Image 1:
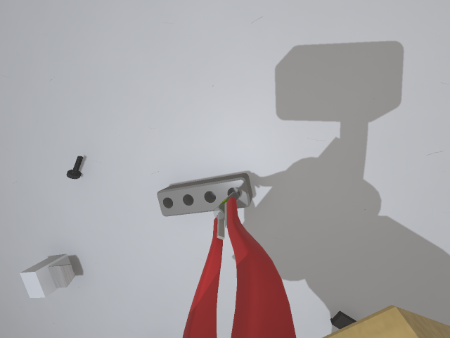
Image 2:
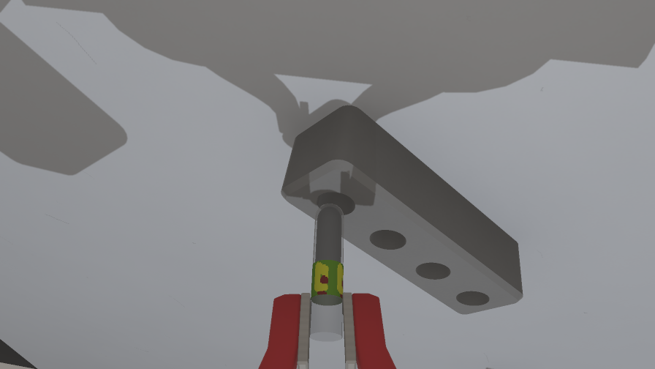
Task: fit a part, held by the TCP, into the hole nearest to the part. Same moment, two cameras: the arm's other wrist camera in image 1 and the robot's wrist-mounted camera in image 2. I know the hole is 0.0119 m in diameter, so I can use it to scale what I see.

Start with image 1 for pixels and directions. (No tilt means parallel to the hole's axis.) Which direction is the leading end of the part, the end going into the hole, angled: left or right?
right
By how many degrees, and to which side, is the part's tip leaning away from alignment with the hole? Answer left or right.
8 degrees, right
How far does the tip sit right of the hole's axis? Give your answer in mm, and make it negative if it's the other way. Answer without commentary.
2.8
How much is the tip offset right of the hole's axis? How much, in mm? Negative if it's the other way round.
2.8
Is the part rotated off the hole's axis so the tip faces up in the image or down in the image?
up
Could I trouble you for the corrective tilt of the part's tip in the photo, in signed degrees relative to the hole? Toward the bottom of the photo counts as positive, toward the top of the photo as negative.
+3°
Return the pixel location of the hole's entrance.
(233, 193)
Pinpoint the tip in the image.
(236, 195)
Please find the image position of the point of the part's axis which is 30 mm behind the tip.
(223, 208)
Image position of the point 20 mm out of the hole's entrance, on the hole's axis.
(228, 201)
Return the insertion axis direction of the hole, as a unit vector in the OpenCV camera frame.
[0.25, -0.16, 0.95]
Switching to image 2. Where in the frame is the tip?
(329, 205)
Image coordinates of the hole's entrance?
(335, 204)
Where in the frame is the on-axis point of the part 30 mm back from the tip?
(326, 304)
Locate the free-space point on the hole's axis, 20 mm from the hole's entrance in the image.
(325, 262)
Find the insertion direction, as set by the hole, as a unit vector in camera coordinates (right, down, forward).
[0.15, -0.78, 0.61]
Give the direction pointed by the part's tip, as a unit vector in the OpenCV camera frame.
[0.03, -0.84, 0.54]
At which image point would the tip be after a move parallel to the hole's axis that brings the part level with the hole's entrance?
(331, 198)
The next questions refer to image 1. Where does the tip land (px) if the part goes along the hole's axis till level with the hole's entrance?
(236, 194)
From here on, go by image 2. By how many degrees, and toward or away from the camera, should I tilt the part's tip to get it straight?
4 degrees, away from the camera.
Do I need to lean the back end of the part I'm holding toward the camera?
Yes.
